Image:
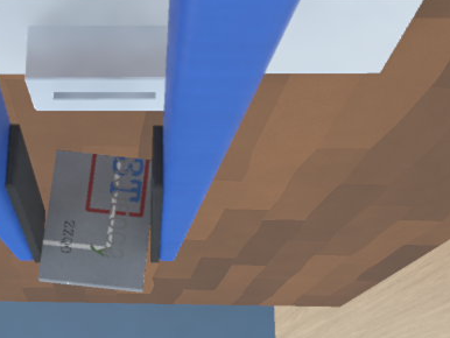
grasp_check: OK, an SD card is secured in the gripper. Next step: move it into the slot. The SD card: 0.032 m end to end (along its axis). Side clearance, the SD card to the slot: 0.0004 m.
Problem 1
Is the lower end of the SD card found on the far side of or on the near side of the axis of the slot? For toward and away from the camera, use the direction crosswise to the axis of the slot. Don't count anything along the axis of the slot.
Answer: far side
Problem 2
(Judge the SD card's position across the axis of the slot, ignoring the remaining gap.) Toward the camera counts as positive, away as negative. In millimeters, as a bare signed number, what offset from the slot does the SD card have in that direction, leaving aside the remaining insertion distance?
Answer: -1.1
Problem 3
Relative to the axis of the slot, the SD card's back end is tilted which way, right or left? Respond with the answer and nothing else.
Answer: left
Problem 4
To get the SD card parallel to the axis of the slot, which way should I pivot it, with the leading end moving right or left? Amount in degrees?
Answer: 6° left
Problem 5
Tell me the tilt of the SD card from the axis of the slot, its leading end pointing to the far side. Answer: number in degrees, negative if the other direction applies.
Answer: -1
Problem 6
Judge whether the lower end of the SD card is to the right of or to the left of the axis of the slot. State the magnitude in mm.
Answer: 0.9 mm right
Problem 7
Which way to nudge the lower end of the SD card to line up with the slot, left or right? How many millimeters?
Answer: 0.9 mm left
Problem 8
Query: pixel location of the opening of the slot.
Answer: (104, 95)
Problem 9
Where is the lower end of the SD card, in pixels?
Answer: (107, 156)
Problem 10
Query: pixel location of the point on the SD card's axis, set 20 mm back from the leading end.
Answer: (96, 236)
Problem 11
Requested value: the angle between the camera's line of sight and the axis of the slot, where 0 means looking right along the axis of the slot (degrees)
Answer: 58
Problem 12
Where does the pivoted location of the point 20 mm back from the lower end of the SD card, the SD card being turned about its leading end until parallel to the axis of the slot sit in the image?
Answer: (106, 236)
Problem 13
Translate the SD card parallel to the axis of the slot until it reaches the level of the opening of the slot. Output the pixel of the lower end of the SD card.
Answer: (107, 98)
